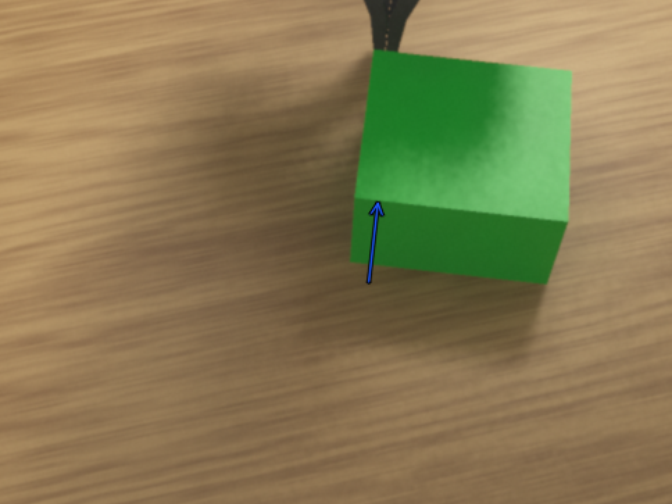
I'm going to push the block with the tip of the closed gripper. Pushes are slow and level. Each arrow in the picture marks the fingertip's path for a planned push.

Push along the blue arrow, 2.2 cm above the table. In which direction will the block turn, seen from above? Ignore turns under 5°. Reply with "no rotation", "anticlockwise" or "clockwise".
clockwise
